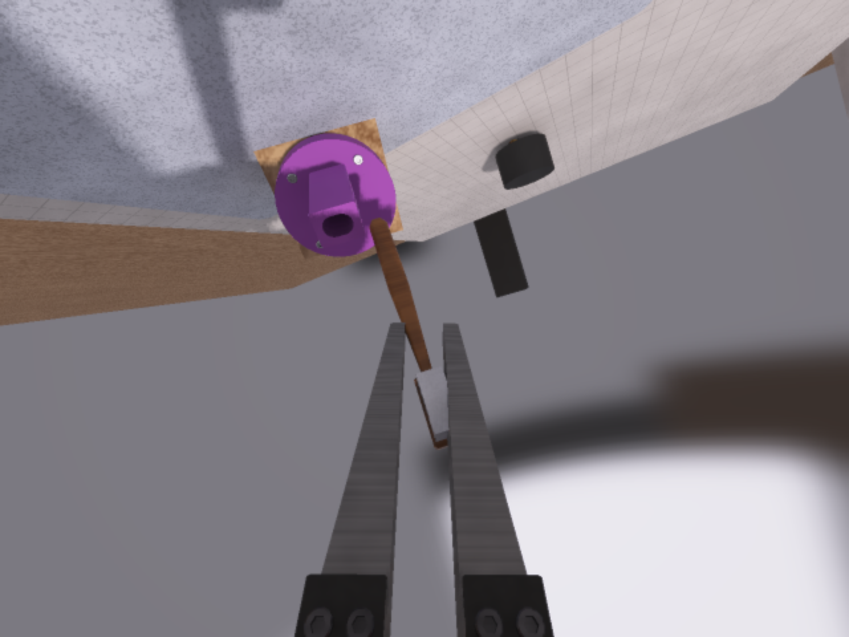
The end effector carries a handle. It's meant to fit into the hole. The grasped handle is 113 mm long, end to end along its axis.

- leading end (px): (376, 220)
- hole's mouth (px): (338, 225)
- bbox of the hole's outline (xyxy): [322, 213, 353, 237]
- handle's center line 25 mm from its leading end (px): (388, 256)
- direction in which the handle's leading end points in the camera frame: [-0.29, -0.80, 0.53]
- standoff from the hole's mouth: 3.0 mm
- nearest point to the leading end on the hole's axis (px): (338, 228)
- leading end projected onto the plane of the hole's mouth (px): (375, 218)
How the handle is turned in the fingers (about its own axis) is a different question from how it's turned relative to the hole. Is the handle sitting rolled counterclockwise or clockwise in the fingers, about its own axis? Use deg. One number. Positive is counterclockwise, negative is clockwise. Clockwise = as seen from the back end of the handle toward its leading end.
5
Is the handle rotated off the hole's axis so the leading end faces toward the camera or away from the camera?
toward
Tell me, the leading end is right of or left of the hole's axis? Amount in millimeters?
19.0 mm right
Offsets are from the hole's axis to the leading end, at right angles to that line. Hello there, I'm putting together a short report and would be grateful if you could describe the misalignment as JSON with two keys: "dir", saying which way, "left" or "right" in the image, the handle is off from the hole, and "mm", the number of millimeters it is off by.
{"dir": "right", "mm": 19.0}
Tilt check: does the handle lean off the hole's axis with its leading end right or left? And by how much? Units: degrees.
1° left
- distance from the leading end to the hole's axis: 19.0 mm
